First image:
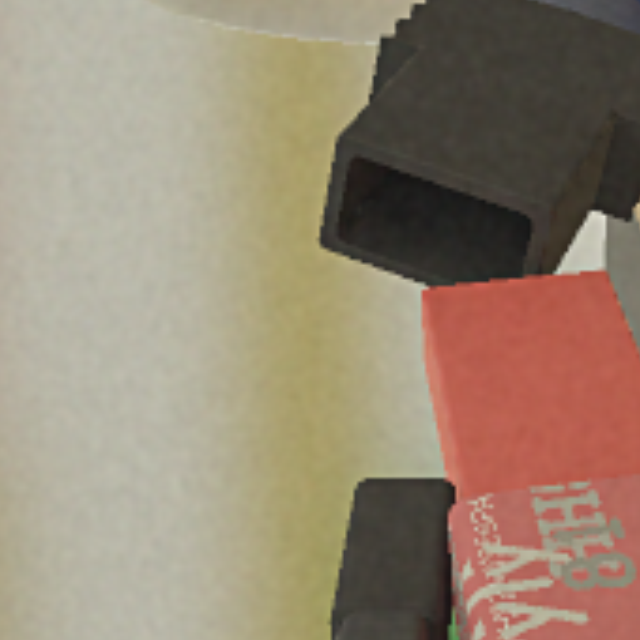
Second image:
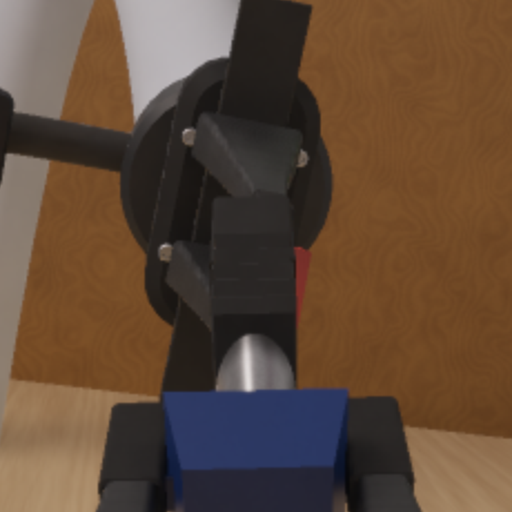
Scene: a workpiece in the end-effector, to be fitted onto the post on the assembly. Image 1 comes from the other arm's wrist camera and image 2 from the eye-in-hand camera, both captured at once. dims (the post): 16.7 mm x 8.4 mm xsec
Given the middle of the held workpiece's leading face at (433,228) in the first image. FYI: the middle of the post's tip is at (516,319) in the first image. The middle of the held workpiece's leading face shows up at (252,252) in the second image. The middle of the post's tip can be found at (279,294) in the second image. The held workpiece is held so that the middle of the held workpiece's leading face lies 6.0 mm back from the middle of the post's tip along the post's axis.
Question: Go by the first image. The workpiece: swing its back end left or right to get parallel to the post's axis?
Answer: left

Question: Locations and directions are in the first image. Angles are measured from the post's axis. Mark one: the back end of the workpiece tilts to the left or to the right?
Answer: right

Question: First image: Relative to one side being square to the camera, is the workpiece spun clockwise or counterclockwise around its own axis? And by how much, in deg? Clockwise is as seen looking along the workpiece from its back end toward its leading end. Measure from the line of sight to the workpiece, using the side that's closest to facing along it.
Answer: clockwise, 20°

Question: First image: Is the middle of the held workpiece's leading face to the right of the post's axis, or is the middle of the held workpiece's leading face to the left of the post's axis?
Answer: left

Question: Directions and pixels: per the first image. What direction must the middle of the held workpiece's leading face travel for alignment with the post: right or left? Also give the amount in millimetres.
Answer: right, 5.1 mm

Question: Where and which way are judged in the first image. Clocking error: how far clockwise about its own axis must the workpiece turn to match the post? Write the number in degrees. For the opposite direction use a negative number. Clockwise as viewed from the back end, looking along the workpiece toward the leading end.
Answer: 14

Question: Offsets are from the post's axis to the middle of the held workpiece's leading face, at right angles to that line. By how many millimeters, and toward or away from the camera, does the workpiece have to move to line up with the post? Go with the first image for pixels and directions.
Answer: 7.8 mm away from the camera.
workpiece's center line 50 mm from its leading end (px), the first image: (585,21)
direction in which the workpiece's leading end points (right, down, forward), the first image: [-0.27, 0.40, -0.88]
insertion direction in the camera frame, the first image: [0.19, 0.40, -0.90]
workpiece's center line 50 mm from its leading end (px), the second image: (256,444)
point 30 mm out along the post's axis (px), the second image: (307,312)
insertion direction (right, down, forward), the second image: [-0.13, 0.02, 0.99]
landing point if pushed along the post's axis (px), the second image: (248,250)
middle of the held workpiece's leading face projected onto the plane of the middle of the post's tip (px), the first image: (440,261)
